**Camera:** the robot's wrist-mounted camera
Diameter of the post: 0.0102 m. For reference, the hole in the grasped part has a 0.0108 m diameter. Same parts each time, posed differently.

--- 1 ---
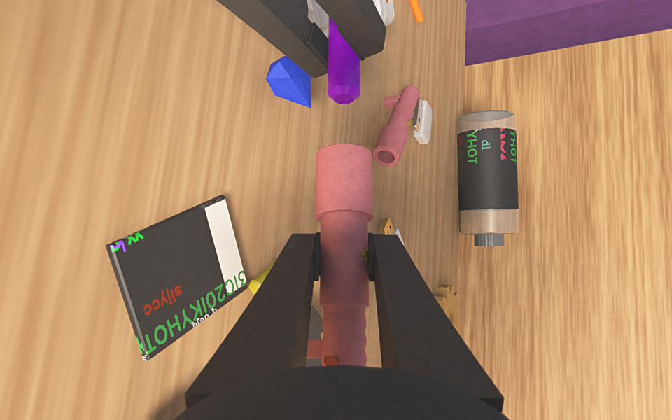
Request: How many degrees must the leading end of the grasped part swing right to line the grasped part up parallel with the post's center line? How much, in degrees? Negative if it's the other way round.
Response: 0
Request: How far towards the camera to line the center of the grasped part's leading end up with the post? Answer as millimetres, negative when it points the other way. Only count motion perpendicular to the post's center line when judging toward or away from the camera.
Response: 5.1
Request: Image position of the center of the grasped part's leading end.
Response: (344, 154)
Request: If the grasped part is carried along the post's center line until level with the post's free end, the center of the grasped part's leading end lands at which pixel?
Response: (344, 107)
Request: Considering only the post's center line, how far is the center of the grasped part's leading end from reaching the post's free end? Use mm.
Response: 16.2 mm

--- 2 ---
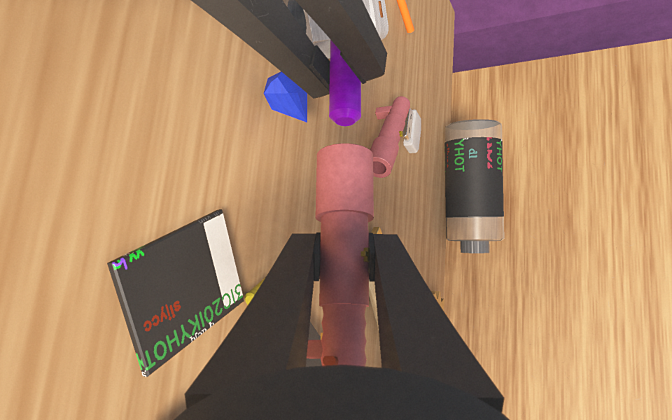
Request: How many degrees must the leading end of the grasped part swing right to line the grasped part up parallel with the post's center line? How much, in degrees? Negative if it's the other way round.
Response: 0
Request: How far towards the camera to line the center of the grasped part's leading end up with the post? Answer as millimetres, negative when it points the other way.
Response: 0.0
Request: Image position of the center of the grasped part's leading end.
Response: (344, 154)
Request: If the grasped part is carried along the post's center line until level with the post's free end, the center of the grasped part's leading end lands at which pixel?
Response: (345, 121)
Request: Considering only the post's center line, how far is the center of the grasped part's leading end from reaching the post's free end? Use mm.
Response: 11.2 mm

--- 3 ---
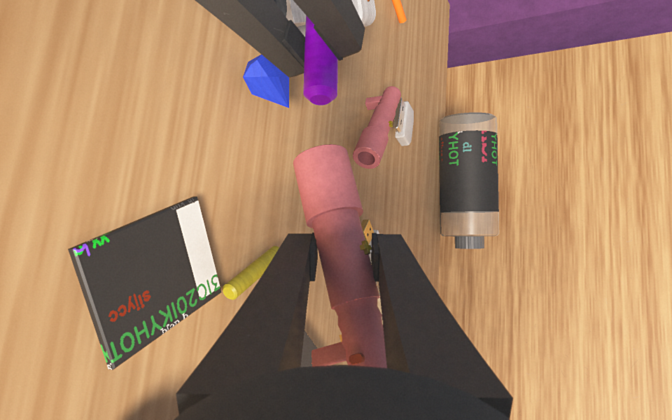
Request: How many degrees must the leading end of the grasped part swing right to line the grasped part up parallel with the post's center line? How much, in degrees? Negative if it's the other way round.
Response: 14
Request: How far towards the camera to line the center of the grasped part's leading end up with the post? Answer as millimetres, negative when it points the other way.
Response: 10.3
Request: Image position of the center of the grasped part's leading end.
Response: (320, 157)
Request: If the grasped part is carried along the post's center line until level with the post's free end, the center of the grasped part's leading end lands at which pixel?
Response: (321, 116)
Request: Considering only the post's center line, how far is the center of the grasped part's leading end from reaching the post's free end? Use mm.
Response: 14.1 mm

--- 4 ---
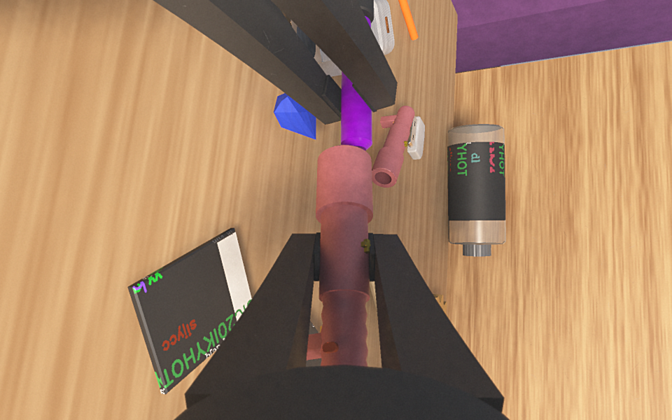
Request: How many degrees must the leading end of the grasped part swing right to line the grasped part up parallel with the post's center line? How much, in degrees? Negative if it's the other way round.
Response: 0
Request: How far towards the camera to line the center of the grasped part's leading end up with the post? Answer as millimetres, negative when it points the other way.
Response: -1.1
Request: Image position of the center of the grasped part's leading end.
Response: (344, 160)
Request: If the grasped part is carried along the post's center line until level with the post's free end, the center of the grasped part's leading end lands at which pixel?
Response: (344, 148)
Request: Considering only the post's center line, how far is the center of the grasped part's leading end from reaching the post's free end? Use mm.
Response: 4.3 mm

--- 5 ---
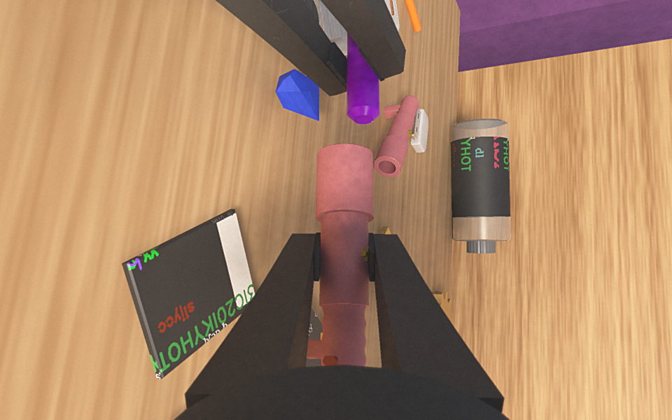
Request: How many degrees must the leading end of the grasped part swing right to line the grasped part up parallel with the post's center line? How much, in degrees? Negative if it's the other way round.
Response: 0
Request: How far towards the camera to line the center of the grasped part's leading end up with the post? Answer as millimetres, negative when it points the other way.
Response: 2.2
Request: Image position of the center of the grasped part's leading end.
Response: (344, 154)
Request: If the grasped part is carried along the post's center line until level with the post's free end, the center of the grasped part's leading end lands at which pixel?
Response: (345, 123)
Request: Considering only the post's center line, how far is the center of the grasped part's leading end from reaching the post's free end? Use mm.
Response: 10.7 mm

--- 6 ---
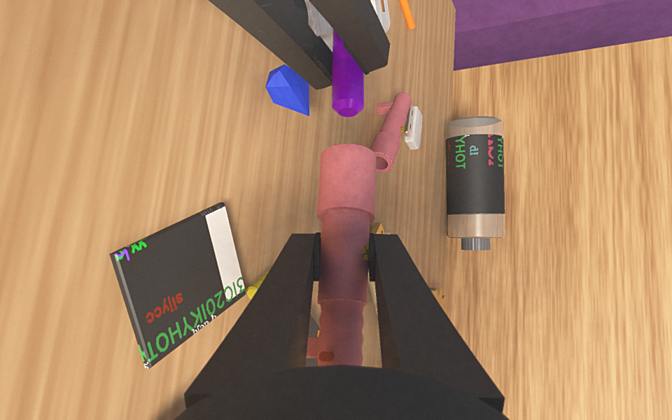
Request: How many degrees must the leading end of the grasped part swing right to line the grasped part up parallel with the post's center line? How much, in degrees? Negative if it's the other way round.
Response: -2
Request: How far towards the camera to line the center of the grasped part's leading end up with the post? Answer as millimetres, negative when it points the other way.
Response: 3.1
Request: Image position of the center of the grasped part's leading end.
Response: (348, 156)
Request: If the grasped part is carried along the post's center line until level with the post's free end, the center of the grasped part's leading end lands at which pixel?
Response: (348, 117)
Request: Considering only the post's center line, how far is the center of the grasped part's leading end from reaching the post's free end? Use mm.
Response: 13.5 mm

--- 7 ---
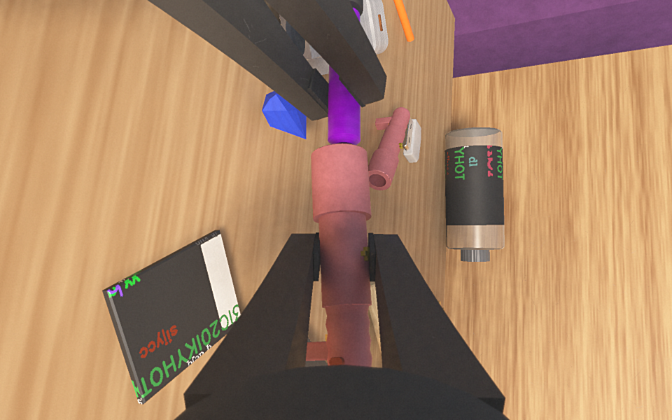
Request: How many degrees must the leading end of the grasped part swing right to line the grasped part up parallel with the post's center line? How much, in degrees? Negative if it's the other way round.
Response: 3
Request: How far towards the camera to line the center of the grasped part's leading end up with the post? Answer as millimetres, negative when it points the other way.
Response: -0.4
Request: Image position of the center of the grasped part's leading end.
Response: (338, 154)
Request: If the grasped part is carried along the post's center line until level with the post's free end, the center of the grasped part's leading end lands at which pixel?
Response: (339, 145)
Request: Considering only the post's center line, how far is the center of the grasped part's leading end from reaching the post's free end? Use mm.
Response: 3.0 mm

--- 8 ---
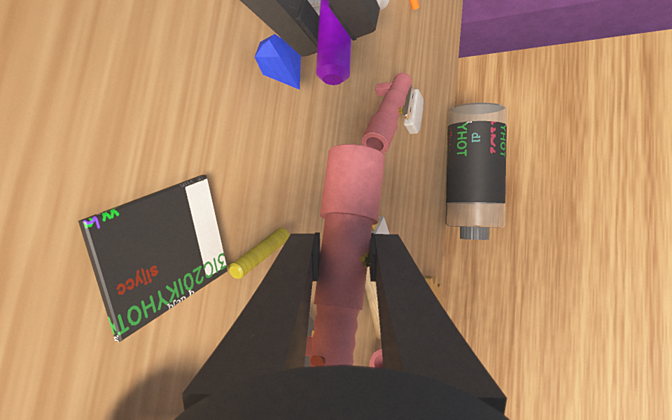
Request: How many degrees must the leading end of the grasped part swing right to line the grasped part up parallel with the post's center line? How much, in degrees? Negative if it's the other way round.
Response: -5
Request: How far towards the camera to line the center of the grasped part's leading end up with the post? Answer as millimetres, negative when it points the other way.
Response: 8.7
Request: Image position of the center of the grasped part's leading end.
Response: (356, 154)
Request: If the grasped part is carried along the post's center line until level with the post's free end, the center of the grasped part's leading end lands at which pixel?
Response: (358, 95)
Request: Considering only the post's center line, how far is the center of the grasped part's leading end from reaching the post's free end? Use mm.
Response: 19.7 mm
